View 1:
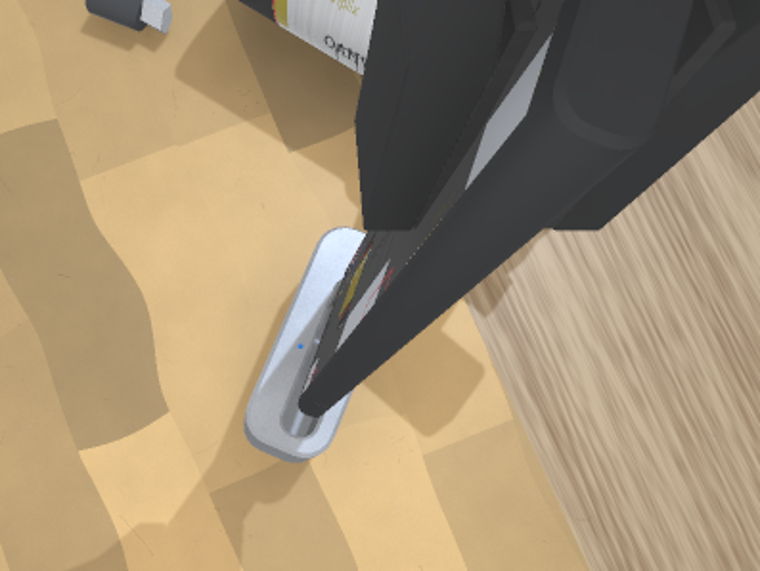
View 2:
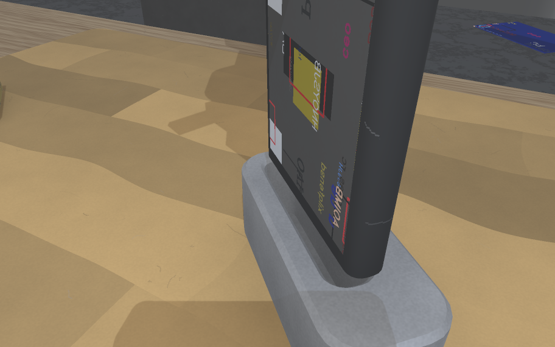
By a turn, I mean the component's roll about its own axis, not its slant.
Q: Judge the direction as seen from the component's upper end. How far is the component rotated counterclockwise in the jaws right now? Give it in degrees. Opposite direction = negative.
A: -21
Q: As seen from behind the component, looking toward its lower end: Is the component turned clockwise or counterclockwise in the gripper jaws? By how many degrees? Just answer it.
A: clockwise, 21°
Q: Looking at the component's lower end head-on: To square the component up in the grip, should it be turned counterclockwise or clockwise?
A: clockwise
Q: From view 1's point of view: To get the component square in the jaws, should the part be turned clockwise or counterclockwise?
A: counterclockwise
